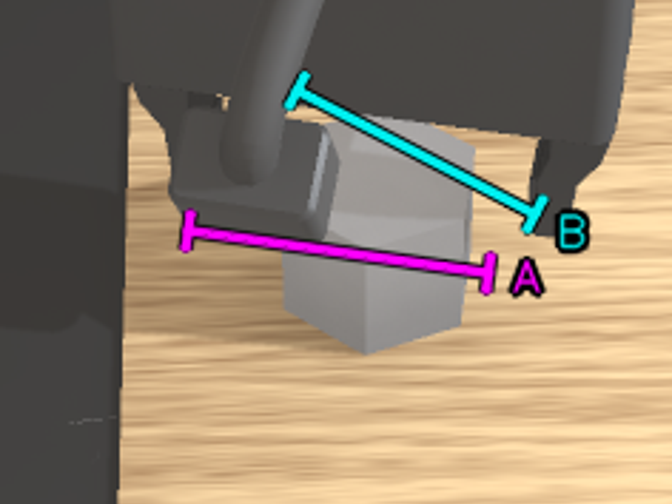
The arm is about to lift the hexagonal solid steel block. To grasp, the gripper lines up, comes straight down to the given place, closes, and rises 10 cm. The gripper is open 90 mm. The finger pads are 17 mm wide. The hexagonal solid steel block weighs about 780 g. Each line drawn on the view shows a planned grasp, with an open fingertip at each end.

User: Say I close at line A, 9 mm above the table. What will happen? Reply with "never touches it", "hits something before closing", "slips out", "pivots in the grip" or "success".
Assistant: success
